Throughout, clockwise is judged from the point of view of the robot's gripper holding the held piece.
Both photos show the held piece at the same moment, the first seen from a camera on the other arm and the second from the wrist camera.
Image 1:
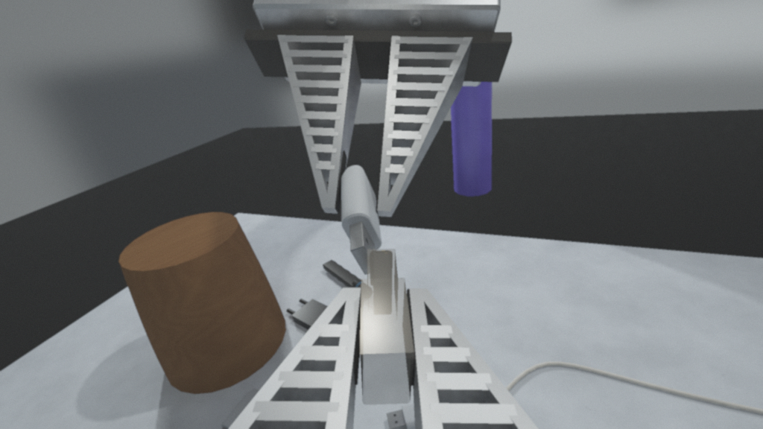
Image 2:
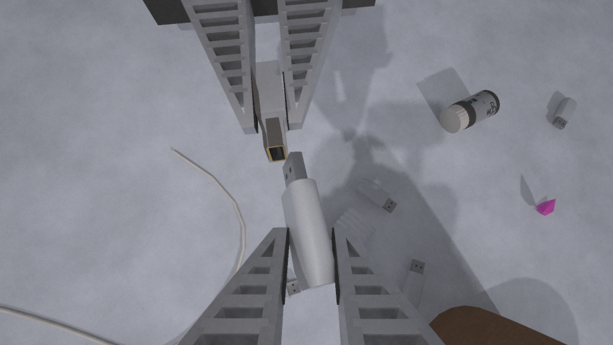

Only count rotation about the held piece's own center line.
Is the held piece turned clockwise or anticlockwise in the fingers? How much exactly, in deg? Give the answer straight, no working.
clockwise, 19°

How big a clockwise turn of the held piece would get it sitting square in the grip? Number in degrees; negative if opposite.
-19
